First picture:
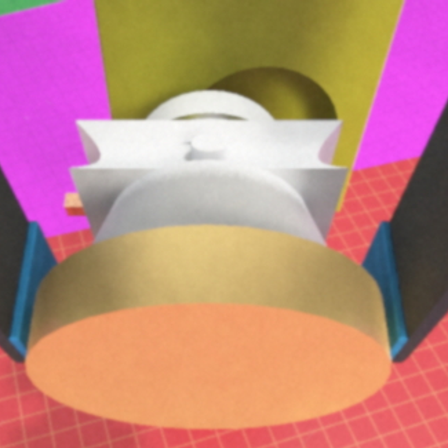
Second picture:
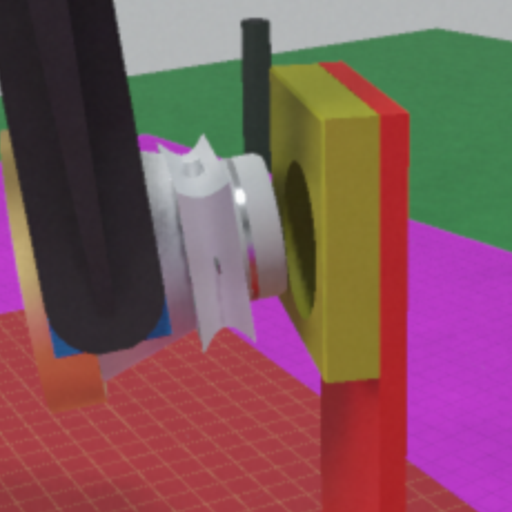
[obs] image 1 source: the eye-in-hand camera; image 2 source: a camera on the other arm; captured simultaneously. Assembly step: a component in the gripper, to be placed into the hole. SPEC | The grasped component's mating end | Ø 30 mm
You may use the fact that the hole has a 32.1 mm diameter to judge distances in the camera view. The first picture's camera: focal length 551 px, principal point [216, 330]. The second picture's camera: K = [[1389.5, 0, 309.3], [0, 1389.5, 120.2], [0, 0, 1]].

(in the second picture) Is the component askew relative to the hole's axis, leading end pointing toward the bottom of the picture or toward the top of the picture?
Up
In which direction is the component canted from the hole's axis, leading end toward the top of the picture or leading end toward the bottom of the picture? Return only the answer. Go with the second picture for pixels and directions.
Up
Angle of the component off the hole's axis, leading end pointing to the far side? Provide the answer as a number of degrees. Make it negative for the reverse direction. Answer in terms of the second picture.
-3.5
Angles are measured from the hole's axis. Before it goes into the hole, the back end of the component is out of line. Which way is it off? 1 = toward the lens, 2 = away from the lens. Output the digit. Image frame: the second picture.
2
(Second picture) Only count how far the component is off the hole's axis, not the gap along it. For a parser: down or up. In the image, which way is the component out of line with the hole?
up
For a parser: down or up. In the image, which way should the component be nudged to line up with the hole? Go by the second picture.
down
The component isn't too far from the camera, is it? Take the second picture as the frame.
Yes, it is.
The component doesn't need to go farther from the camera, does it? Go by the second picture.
No, it doesn't.
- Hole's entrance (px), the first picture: [260, 138]
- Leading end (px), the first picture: [210, 147]
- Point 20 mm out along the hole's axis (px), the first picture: [267, 208]
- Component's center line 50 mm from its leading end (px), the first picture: [209, 379]
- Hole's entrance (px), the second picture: [299, 239]
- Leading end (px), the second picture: [272, 223]
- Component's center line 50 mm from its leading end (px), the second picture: [31, 270]
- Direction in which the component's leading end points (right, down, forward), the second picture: [0.97, -0.18, 0.15]
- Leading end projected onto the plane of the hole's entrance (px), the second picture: [289, 221]
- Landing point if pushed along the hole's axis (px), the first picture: [210, 136]
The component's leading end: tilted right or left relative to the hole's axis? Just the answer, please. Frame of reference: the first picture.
Right
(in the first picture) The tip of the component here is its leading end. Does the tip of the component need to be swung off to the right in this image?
No.
